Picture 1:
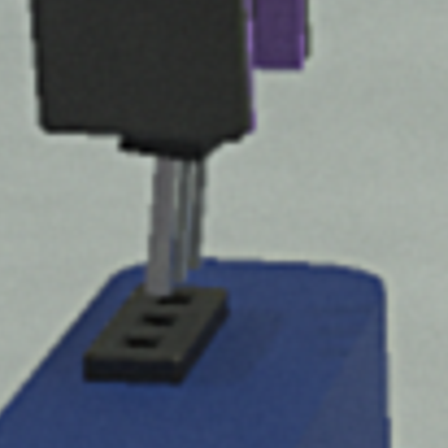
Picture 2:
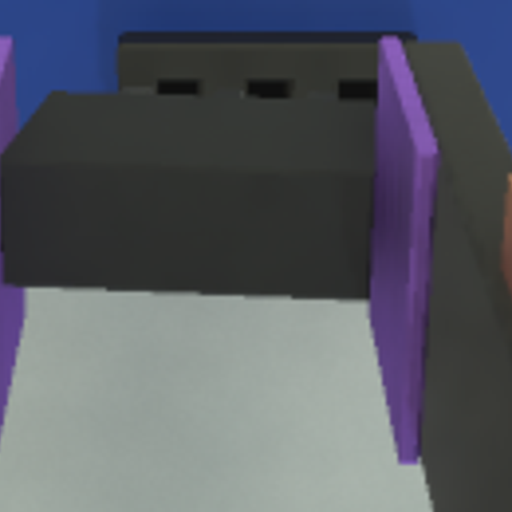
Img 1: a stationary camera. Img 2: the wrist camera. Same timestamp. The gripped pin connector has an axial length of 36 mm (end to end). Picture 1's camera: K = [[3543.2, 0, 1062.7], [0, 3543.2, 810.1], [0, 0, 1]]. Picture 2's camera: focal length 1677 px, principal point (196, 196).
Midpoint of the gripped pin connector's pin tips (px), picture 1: (173, 279)
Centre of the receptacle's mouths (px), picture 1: (157, 319)
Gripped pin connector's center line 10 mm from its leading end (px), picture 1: (180, 192)
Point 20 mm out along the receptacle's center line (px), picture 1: (146, 146)
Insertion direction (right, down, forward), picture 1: [-0.05, 0.90, 0.43]
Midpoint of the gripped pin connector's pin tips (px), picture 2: (230, 102)
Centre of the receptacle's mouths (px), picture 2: (268, 102)
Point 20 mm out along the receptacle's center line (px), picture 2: (278, 190)
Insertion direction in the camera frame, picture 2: [0.00, -0.40, 0.92]
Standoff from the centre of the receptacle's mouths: 4 mm
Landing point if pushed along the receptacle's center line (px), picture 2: (229, 88)
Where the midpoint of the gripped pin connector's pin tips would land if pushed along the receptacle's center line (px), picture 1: (175, 310)

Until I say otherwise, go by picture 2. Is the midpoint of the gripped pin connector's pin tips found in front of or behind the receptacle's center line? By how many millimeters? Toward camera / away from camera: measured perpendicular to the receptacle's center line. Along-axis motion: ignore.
2 mm in front

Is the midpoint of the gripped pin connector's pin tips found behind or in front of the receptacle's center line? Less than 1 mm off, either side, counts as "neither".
In front

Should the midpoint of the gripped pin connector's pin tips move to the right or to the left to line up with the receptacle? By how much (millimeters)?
3 mm right

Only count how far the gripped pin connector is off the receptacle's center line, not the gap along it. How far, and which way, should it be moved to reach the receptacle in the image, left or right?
3 mm right

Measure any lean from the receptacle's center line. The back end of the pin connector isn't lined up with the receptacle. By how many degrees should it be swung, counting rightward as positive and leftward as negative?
+5°

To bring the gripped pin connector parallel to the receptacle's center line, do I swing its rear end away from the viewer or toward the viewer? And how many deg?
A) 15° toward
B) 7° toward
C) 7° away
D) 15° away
C
